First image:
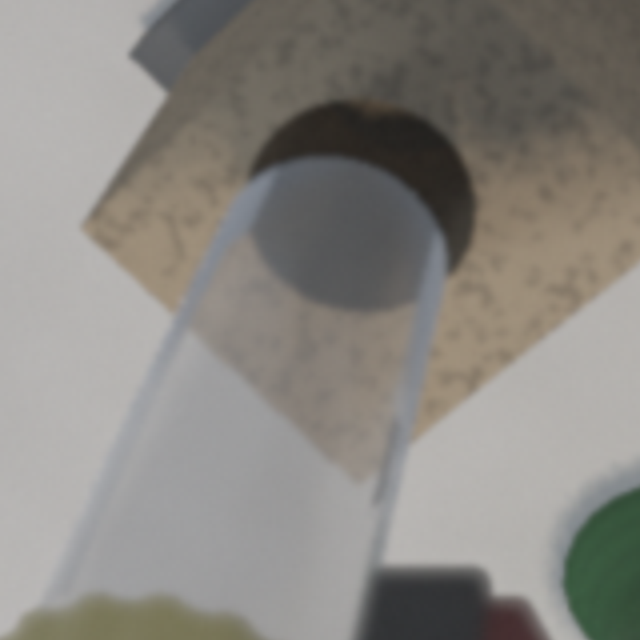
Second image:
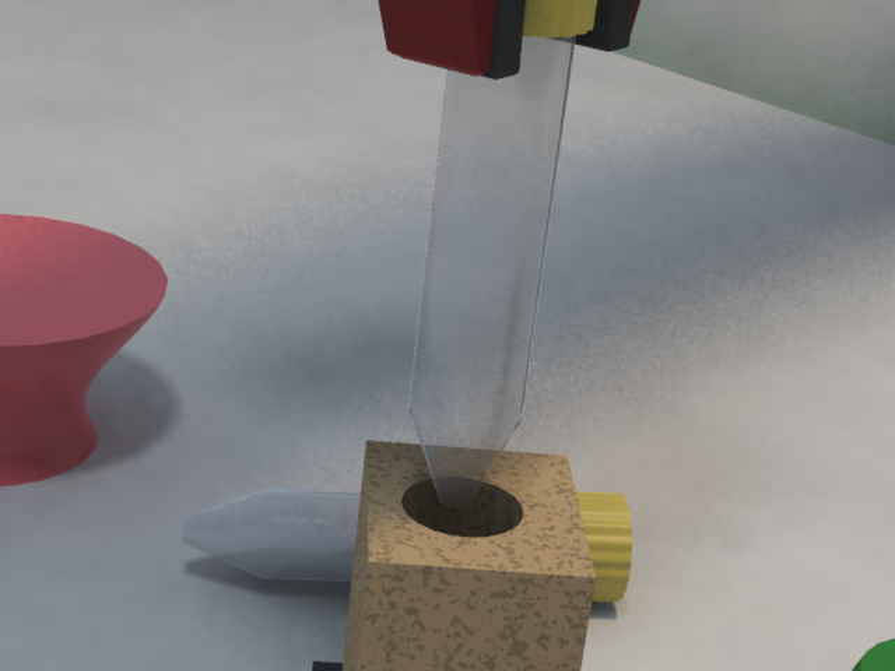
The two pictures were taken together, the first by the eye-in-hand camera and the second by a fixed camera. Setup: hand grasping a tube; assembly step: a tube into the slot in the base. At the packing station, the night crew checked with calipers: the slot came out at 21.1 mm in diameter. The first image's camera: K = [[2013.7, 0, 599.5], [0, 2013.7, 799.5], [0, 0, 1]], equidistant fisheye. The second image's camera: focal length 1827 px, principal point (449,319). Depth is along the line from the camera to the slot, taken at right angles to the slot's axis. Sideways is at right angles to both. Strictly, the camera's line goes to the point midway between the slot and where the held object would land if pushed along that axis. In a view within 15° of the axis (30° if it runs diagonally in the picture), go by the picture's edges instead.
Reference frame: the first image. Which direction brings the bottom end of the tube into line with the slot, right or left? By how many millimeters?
Right, 0.8 mm
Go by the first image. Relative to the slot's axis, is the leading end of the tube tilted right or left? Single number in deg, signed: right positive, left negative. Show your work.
Leading end at (357,189)
50 mm back along its center line: (261,459)
If it were straight, that would be at (261,459)
The difference has a component of 0.0 px right
At about 14.62 px/mm, that's 0.0 / 14.62 = 0.0 mm
Its rear end leans asin(0.0 / 50) = 0° that way
=> 0
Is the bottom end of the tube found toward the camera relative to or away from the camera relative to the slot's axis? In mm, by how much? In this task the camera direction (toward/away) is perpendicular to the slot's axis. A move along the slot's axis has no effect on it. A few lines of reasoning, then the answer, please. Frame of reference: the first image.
The first image: leading end at (357,189), slot at (360,207)
The second image: leading end at (453,501), slot at (462,506)
Let g be the gap along the axis, d the offset away from the first image's camera, and s the offset to the right in the first image
s ≈ -0.8 mm
In the first image it looks -1.5 mm out along the axis: 0.4 g + 0.92 d + 0.01 s = -1.5
In the second image it looks 0.6 mm out along the axis: 0.88 g - 0.39 d + 0.27 s = 0.6
Solving: g = 0.2 mm, d = -1.7 mm
=> Toward, 1.7 mm
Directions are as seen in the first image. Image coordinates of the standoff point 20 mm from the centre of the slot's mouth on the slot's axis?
(328,299)
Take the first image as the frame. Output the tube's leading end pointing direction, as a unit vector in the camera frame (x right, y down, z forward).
[0.03, -0.63, 0.78]
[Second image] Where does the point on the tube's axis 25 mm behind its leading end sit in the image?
(470,370)
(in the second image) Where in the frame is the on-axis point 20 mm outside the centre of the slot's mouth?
(476,401)
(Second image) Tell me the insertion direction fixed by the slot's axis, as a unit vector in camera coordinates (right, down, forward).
[-0.11, 0.92, 0.39]
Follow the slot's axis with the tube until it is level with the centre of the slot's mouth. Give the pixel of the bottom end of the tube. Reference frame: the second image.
(453,502)
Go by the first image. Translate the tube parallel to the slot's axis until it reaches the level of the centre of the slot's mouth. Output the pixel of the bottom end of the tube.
(357,188)
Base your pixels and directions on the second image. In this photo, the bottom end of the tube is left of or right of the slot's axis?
Left
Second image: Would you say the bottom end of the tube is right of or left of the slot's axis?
Left
